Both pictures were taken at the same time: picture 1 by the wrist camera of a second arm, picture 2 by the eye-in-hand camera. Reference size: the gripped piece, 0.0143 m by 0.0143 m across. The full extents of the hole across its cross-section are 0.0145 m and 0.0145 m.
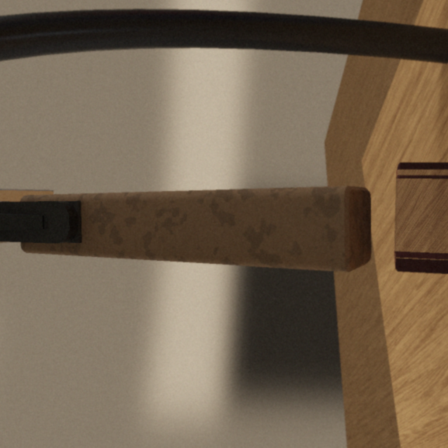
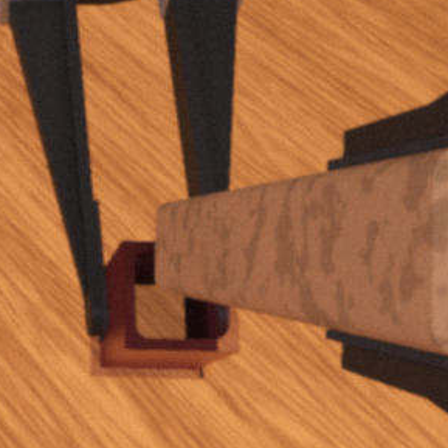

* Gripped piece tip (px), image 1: [361, 227]
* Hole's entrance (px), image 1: [395, 215]
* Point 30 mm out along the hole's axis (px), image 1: [242, 211]
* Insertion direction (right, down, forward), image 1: [0.98, 0.02, -0.21]
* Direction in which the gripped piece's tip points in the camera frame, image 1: [0.90, 0.00, -0.43]
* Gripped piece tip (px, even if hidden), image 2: [199, 247]
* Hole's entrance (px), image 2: [180, 294]
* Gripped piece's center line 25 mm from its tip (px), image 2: [252, 248]
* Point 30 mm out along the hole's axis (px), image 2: [230, 254]
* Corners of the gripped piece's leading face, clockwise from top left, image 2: [158, 206], [242, 207], [241, 289], [157, 287]
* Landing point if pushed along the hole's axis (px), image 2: [191, 255]
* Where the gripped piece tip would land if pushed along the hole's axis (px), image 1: [395, 228]
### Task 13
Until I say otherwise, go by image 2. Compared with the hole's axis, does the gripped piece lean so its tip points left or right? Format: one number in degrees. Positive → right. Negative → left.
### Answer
-1
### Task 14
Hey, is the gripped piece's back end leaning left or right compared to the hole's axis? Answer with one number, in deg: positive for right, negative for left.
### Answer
1
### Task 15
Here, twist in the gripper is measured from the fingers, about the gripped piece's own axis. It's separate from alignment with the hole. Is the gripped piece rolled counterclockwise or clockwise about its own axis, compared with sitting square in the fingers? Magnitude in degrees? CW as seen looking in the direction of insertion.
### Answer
0°
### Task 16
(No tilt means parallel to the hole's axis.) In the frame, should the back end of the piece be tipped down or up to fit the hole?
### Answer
up
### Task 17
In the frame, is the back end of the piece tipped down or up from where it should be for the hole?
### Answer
down
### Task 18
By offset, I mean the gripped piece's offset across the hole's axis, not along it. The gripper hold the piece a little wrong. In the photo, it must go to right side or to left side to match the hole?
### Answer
Left side
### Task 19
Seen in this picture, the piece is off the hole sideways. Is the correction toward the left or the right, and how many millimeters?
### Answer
Toward the left, 2.3 mm
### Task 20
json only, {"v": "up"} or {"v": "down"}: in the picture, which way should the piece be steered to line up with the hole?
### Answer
{"v": "down"}
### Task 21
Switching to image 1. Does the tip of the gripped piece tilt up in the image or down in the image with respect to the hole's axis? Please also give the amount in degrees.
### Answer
1° up
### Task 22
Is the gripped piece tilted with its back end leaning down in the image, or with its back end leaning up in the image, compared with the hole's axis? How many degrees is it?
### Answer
1° down
